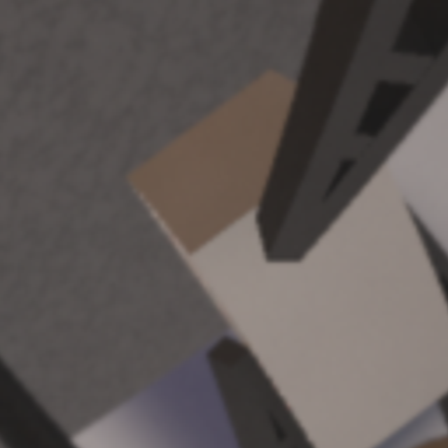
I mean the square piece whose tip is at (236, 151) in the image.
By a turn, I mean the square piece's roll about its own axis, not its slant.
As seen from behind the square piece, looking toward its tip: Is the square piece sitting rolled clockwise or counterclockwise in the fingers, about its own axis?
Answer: Counterclockwise
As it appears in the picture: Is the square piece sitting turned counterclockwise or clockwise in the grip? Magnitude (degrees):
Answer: 17° clockwise
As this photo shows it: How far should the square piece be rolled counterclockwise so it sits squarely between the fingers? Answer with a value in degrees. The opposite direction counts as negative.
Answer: +17
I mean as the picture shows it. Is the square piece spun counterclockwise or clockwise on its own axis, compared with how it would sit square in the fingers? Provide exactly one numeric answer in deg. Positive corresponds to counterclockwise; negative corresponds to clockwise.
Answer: -17
